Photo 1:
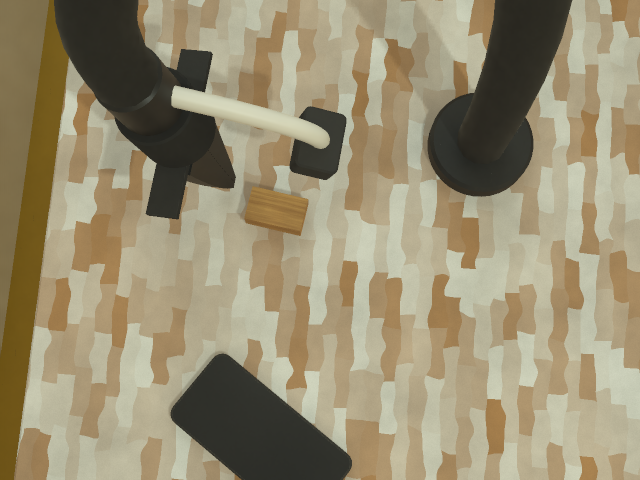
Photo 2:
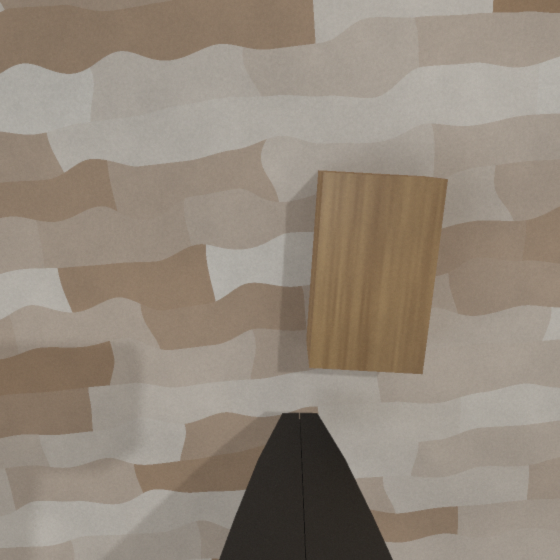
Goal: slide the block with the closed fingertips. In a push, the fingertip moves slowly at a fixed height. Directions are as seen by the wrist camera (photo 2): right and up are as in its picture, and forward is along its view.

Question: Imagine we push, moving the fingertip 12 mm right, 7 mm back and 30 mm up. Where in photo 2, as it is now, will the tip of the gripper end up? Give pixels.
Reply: (345, 323)

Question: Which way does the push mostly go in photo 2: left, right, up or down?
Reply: up

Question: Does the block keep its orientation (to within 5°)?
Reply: Yes.
